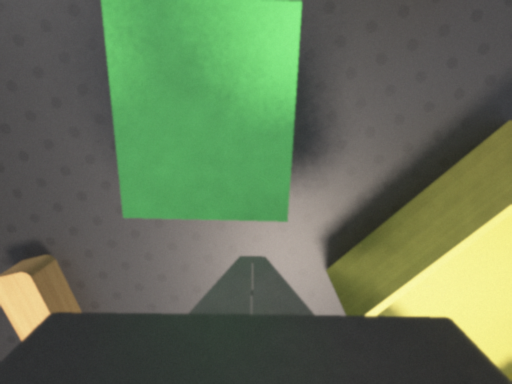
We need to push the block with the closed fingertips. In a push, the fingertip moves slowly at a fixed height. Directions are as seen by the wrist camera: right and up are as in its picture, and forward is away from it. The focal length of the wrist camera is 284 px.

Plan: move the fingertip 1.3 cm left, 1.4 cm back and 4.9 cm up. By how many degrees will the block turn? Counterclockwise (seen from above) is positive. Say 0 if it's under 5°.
0
